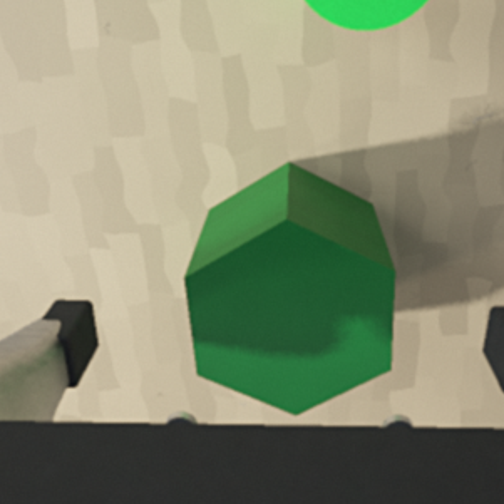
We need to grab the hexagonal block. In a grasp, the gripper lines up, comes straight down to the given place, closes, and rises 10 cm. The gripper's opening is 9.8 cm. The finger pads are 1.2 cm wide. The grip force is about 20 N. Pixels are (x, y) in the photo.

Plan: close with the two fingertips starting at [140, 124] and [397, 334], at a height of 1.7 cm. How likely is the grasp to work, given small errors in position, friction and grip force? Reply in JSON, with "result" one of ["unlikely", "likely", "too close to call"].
{"result": "likely"}
